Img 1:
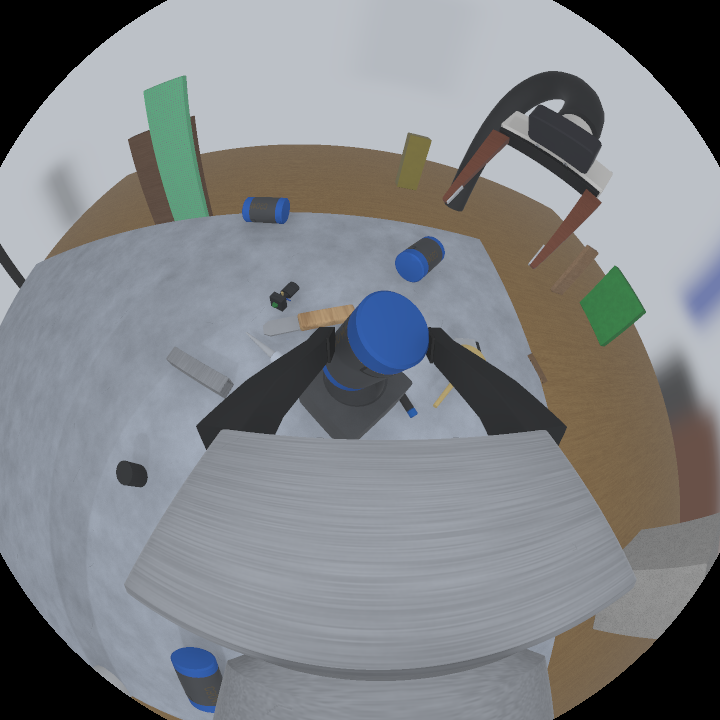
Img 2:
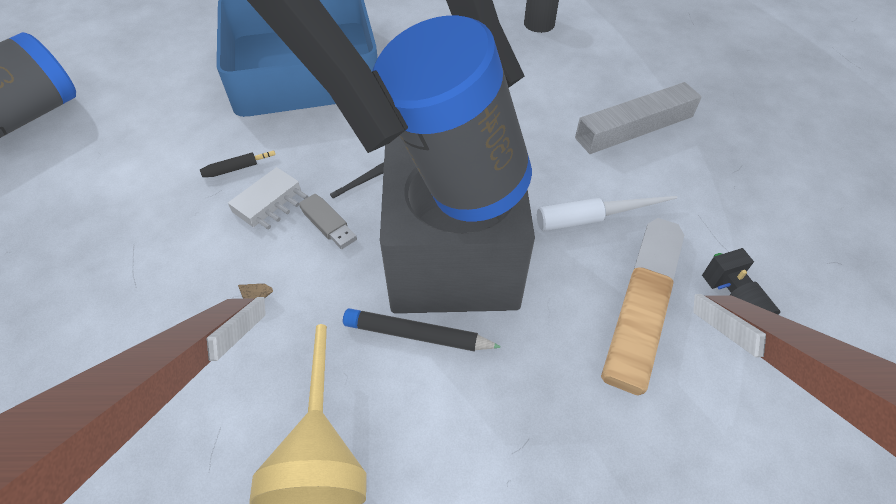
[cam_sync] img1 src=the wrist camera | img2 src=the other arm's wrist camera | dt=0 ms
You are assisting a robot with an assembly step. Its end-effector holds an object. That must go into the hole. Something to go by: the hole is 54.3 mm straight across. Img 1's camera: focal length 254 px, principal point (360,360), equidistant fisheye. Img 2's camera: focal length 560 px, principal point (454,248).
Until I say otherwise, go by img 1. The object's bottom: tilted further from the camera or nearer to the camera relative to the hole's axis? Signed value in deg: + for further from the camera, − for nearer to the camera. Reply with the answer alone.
+7

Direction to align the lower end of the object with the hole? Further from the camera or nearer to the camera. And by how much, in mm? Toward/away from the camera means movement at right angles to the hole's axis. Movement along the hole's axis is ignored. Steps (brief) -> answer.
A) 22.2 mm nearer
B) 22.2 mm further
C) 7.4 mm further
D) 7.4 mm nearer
Img 1: bottom at (349,362), hole at (355,375)
Img 2: bottom at (482,181), hole at (460,190)
Let g be the gap along the axis, d the offset away from img 1's camera, and s the offset to the right in img 1
s ≈ -8.4 mm
In img 1 it looks 9.7 mm out along the axis: 0.44 g + 0.9 d + 0.04 s = 9.7
In img 2 it looks 4.7 mm out along the axis: 0.68 g - 0.58 d - 0.44 s = 4.7
Solving: g = 7.8 mm, d = 7.4 mm
Final answer: D

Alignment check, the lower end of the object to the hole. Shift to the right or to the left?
Right

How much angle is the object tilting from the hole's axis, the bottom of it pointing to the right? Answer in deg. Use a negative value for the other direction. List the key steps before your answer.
Bottom at (349,362)
50 mm back along its center line: (374,343)
If it were straight, that would be at (356,329)
The difference has a component of 20.9 px to the right
At about 1.43 px/mm, that's 20.9 / 1.43 = 14.6 mm
Its back end leans asin(14.6 / 50) = 17° that way, so its bottom points to the left
Final answer: -17
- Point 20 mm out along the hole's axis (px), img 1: (358,365)
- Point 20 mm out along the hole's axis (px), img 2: (461,162)
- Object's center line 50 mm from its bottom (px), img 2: (452,111)
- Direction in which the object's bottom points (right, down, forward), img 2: [0.30, 0.51, 0.80]
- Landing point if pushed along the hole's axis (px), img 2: (481,191)
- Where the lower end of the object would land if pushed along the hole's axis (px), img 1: (348,365)

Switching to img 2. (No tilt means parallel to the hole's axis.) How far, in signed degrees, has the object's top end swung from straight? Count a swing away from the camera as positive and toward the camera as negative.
-5°

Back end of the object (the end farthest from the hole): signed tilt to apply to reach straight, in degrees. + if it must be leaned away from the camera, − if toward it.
5°
